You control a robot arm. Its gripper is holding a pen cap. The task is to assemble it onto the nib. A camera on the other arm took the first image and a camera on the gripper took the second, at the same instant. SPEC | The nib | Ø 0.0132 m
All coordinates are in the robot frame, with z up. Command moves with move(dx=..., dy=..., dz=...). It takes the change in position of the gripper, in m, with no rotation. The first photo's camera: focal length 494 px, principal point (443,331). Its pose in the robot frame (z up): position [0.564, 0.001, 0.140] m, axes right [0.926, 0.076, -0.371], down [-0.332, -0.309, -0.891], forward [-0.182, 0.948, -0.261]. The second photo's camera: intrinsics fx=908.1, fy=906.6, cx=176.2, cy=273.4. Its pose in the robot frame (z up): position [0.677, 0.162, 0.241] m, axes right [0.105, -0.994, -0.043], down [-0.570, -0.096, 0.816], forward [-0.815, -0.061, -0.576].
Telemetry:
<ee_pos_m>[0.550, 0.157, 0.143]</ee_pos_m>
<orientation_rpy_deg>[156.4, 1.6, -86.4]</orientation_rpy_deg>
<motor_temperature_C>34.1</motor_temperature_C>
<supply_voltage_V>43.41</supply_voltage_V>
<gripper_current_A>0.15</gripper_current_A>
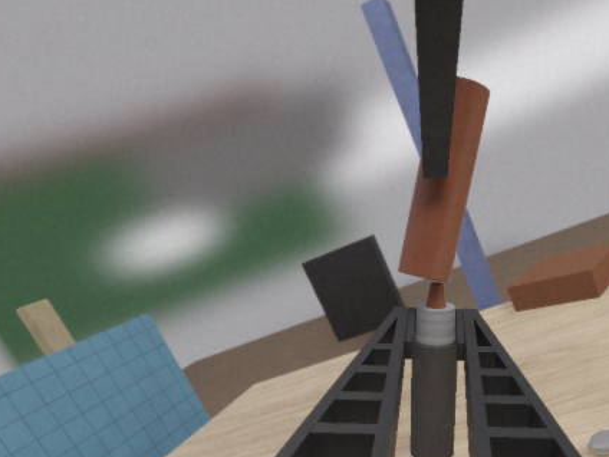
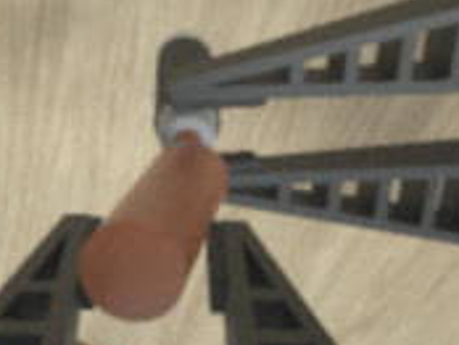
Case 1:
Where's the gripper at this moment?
[0.550, 0.157, 0.143]
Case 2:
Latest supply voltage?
43.41 V
